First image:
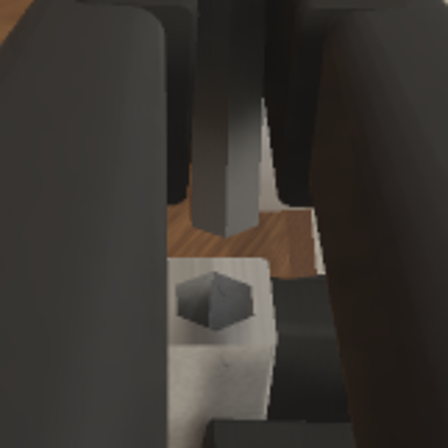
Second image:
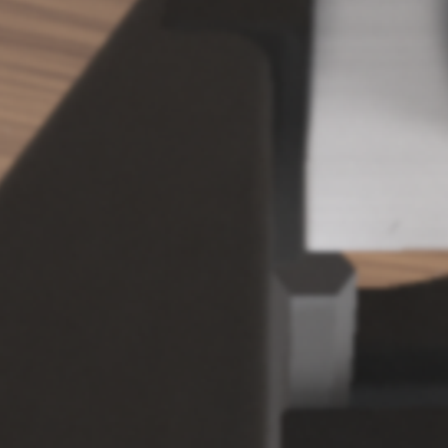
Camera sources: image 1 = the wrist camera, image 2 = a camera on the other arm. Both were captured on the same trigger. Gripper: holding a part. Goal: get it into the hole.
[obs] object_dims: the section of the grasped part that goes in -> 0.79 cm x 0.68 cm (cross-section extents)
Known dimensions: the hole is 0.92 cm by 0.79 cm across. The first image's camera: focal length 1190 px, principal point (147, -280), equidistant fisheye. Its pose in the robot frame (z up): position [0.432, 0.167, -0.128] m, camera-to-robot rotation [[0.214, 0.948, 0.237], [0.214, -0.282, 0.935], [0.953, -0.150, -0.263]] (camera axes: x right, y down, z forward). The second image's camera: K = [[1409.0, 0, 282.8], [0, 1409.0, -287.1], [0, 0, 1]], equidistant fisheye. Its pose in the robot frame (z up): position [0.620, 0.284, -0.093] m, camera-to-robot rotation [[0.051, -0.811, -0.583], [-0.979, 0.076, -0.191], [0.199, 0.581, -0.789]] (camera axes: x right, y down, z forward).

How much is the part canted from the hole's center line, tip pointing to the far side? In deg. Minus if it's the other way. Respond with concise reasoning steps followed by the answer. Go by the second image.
Tip at (313, 269)
10 mm back along its center line: (311, 339)
If it were straight, that would be at (312, 342)
The difference has a component of 3.4 px to the far side
At about 7.52 px/mm, that's 3.4 / 7.52 = 0.5 mm
Its rear end leans asin(0.5 / 10) = 3° that way, so its tip points to the near side
Answer: -3

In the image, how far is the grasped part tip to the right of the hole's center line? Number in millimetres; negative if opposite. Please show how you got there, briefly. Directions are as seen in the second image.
Tip at (313, 269), hole at (377, 203)
Gap along the axis ≈ 7.4 mm
Pushed straight in, it lands at (314, 209)
Its miss has a component of 62.5 px left
Scale that way ≈ 11.44 px/mm
Offset = 62.5 / 11.44 = 5.5 mm
Answer: -5.5

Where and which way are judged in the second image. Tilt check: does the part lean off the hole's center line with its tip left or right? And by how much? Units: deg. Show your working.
Tip at (313, 269)
10 mm back along its center line: (311, 339)
If it were straight, that would be at (312, 342)
The difference has a component of 1.4 px left
At about 10.58 px/mm, that's 1.4 / 10.58 = 0.1 mm
Its rear end leans asin(0.1 / 10) = 1° that way, so its tip points right
Answer: right, 1°

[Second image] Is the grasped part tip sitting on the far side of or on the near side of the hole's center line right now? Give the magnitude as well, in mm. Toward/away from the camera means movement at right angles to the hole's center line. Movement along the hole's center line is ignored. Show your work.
The second image: tip at (313, 269), hole at (377, 203)
The first image: tip at (224, 213), hole at (214, 300)
Let g be the gap along the axis, d the offset away from the second image's camera, and s the offset to the right in the second image
s ≈ -5.5 mm
In the second image it looks 6.4 mm out along the axis: 0.75 g - 0.66 d - 0.02 s = 6.4
In the first image it looks 0.2 mm across the axis (right is positive): -0.99 d + 0.15 s = 0.2
Solving: g = 7.5 mm, d = -1.0 mm
Answer: near side, 1.0 mm

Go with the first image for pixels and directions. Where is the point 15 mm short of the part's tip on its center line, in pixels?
(226, 96)

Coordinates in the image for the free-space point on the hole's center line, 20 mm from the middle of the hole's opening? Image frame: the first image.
(226, 151)

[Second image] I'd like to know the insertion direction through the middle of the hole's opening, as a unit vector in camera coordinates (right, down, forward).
[0.00, -0.93, -0.37]

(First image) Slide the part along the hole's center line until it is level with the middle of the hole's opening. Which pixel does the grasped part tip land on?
(219, 265)
